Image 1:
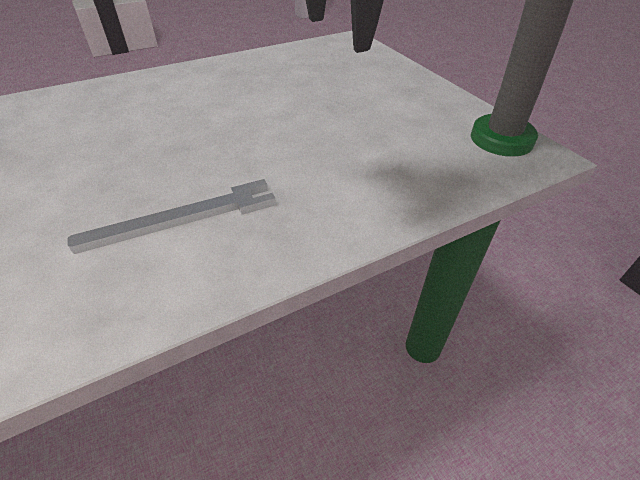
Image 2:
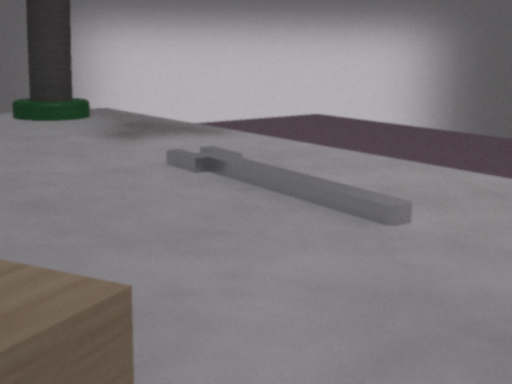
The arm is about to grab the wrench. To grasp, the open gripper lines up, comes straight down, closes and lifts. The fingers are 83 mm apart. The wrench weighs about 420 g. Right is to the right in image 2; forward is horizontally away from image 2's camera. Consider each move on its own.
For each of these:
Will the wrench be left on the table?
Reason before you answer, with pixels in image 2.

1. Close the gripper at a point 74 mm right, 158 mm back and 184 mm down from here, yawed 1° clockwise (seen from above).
Open fingertips: [215, 184] and [313, 171]
Their height above the table: 5 mm
Way in: clear.
The fingers overlap it by 6 mm from their tips.
Width at the pads: 18 mm
Once gripped, the pads press on it head-on.
Weight: about 420 g
Center of mass: [266, 176], 1 mm horizontally from the middle of where it's gripped
The pads can hold that.
Answer: No.

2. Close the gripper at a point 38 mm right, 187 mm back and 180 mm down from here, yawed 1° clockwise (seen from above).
Open fingertips: [151, 186] and [262, 173]
Their height above the table: 8 mm
Way in: a finger hits the wrench at [257, 168].
Answer: Yes.
